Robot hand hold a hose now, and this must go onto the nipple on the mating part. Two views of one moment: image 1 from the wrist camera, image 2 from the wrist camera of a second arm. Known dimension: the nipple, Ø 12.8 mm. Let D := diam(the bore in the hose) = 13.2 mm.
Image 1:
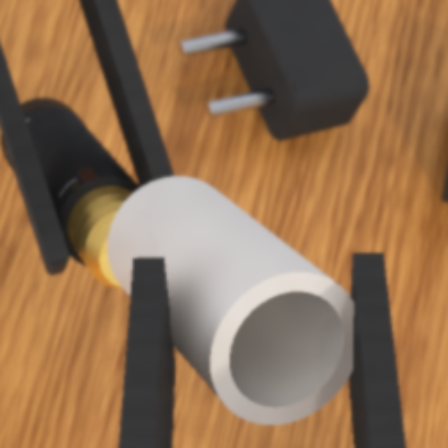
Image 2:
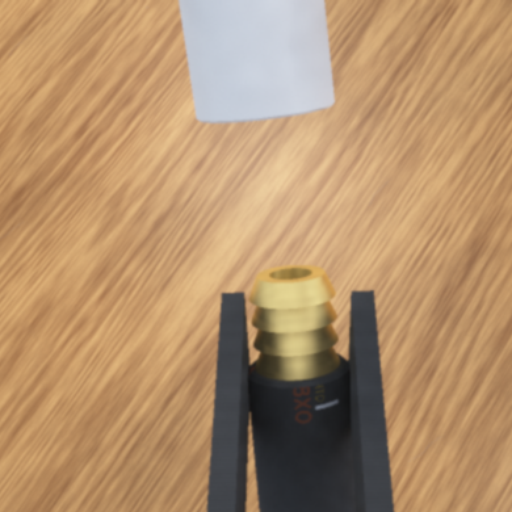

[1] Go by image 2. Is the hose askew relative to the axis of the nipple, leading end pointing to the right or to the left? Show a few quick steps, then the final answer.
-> Leading end at (265, 112)
10 mm back along its center line: (255, 28)
If it were straight, that would be at (259, 28)
The difference has a component of 3.7 px to the left
At about 8.22 px/mm, that's 3.7 / 8.22 = 0.5 mm
Its rear end leans asin(0.5 / 10) = 3° that way, so its leading end points to the right
Answer: Right

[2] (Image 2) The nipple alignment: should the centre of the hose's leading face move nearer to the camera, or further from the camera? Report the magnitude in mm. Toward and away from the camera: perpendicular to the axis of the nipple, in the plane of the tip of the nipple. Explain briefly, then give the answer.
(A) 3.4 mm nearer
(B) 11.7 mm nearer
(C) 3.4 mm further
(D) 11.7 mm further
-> Image 2: leading end at (265, 112), nipple at (290, 273)
Image 1: leading end at (171, 240), nipple at (132, 256)
Let g be the gap along the axis, d the offset away from image 2's camera, and s the offset to the right in image 2
s ≈ -1.6 mm
In image 2 it looks 20.4 mm out along the axis: 0.97 g + 0.26 d = 20.4
In image 1 it looks 1.4 mm out along the axis: 0.45 g + 0.85 d - 0.28 s = 1.4
Solving: g = 24.2 mm, d = -11.7 mm
Answer: D
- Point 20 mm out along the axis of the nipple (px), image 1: (172, 309)
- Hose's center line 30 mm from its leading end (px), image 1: (264, 328)
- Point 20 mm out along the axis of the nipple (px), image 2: (280, 134)
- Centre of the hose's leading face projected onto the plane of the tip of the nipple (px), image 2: (280, 297)
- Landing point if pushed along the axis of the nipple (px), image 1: (121, 182)

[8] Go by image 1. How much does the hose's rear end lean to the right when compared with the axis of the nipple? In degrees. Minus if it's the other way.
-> 2

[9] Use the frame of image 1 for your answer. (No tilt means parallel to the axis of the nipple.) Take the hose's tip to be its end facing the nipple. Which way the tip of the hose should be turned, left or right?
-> It should be turned to the right.
